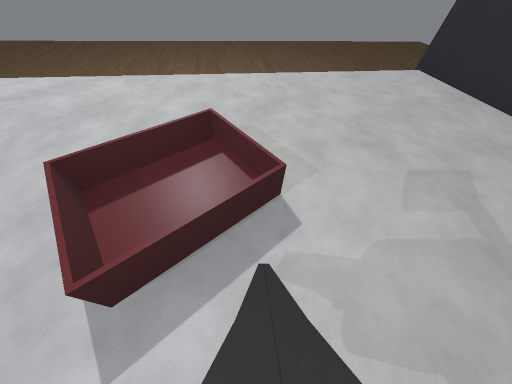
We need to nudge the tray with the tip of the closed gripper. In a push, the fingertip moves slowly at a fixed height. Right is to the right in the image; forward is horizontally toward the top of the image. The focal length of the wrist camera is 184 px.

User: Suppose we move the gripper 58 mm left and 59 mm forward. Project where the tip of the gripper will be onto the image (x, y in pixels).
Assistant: (198, 204)

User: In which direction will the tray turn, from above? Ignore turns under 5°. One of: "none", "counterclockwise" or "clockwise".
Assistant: none
